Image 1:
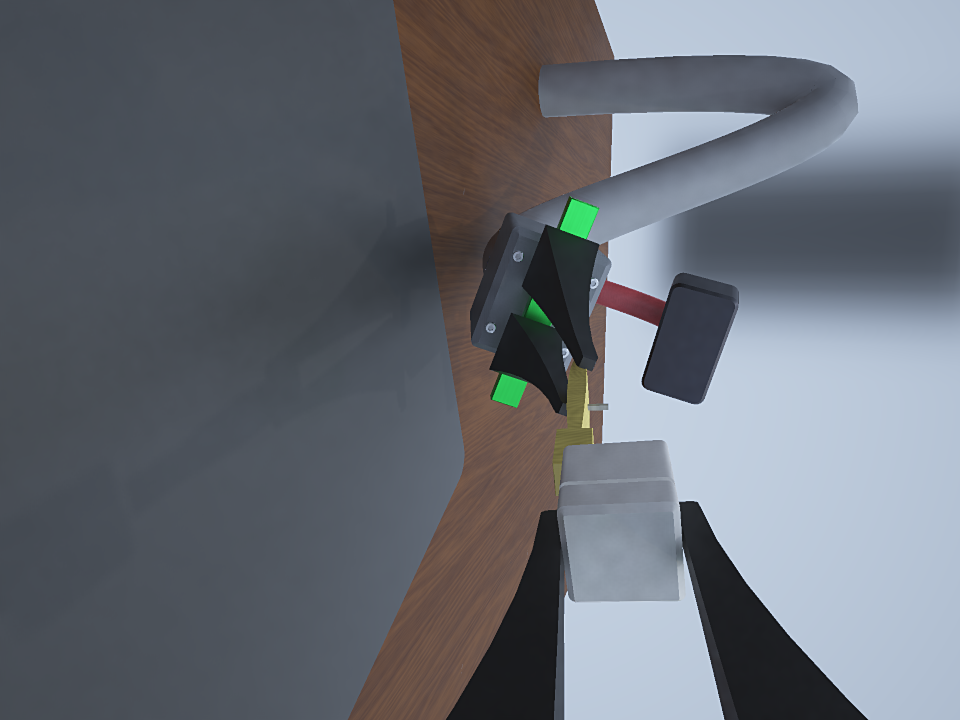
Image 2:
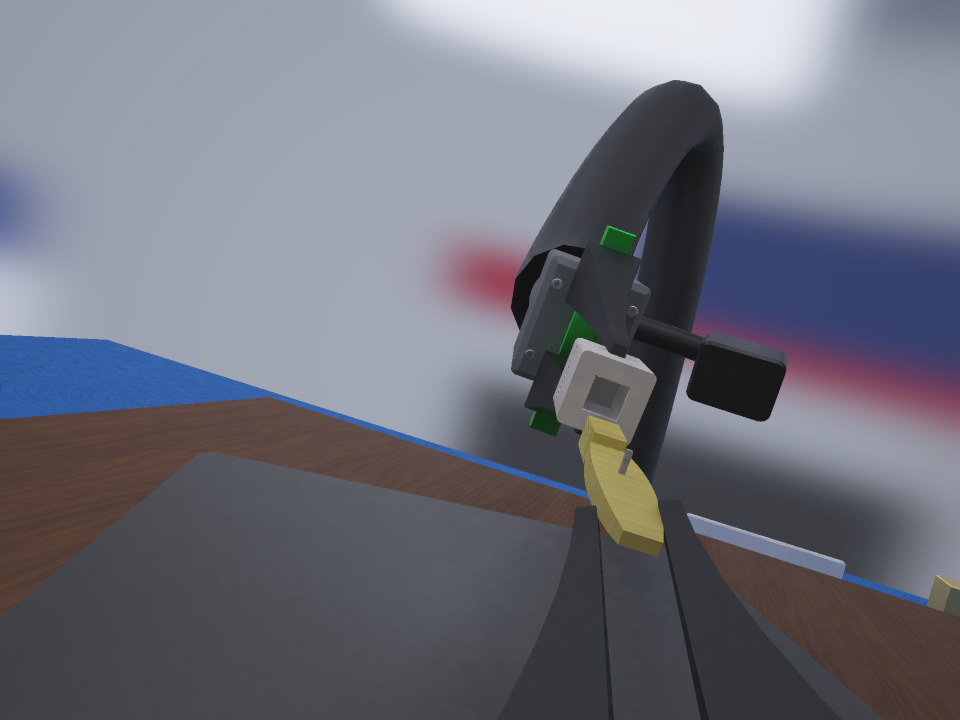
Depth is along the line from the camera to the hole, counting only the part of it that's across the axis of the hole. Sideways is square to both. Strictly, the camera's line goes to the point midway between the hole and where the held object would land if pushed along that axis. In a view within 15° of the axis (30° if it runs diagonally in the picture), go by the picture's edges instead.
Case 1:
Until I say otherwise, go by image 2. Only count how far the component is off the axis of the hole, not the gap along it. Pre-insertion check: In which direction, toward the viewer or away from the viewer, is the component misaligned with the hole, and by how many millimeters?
Away from the viewer, 8 mm

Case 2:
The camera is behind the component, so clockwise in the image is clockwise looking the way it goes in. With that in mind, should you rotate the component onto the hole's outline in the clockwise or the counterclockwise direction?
Rotate it in the clockwise direction.

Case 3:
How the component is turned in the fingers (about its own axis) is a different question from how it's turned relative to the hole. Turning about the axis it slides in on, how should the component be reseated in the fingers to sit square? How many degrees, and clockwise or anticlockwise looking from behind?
26 degrees anticlockwise

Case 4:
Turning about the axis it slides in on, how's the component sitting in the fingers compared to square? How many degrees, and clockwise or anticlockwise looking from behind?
26 degrees clockwise

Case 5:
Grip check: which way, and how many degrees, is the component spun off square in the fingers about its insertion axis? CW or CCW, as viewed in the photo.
CW 26°

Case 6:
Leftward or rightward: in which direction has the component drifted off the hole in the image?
Leftward

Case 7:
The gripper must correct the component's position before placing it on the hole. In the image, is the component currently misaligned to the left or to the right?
To the left

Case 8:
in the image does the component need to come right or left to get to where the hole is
right
